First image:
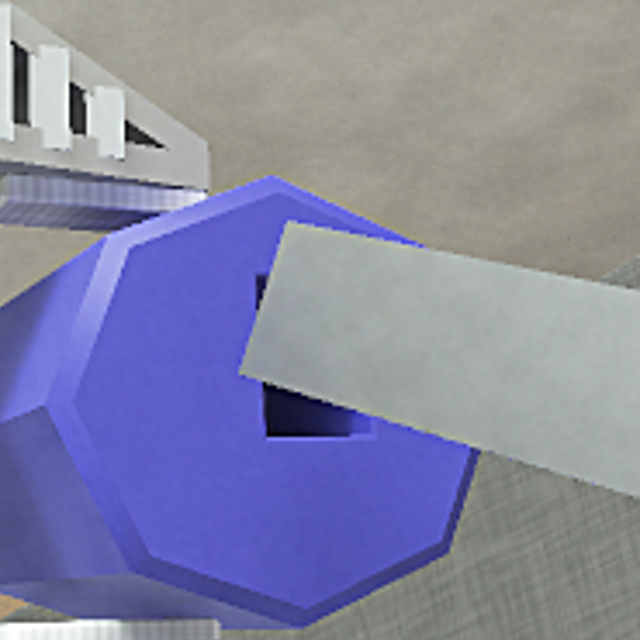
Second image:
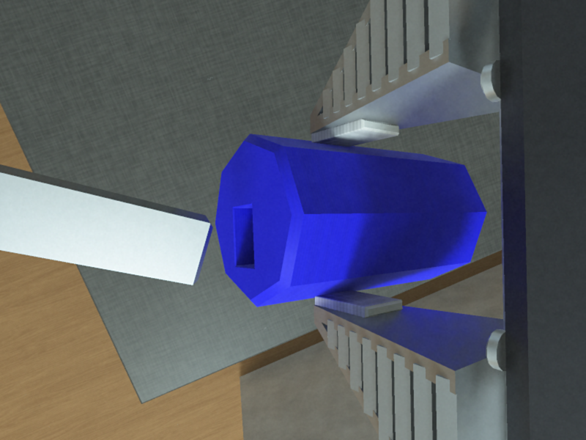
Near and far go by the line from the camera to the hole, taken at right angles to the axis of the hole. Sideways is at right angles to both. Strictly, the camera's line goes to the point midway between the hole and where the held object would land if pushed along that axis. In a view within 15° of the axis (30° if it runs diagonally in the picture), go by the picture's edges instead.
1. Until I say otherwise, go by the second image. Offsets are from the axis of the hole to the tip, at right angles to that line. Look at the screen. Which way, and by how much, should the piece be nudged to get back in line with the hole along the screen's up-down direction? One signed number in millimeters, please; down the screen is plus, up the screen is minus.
-2 mm
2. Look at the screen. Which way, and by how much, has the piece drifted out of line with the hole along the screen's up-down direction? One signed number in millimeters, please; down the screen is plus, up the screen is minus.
+2 mm
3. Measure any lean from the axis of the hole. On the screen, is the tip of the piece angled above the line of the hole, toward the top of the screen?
No
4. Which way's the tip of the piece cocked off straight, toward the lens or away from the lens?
Toward
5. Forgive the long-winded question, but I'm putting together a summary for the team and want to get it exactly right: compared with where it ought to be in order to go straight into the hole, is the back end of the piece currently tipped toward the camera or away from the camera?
Away
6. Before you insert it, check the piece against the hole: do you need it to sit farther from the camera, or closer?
Farther
